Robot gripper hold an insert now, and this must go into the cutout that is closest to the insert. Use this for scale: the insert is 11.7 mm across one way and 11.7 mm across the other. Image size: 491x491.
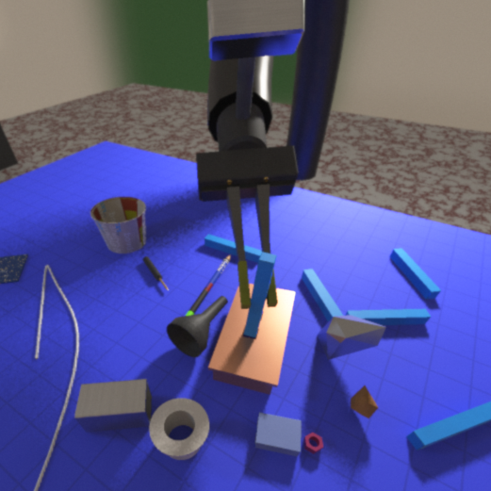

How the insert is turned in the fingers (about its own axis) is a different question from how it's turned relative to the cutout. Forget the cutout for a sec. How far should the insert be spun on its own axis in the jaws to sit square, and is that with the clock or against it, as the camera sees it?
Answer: 21 degrees against the clock

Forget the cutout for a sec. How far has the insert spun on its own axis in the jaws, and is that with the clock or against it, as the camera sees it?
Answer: 21 degrees with the clock

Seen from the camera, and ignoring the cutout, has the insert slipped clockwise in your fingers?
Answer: Yes

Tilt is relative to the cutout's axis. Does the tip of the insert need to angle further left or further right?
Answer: Further right

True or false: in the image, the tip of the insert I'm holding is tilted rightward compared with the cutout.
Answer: False

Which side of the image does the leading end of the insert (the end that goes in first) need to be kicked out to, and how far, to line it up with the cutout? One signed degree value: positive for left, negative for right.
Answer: -3°

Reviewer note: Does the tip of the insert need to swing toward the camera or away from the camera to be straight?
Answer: The tip needs to swing 2° away from the camera.
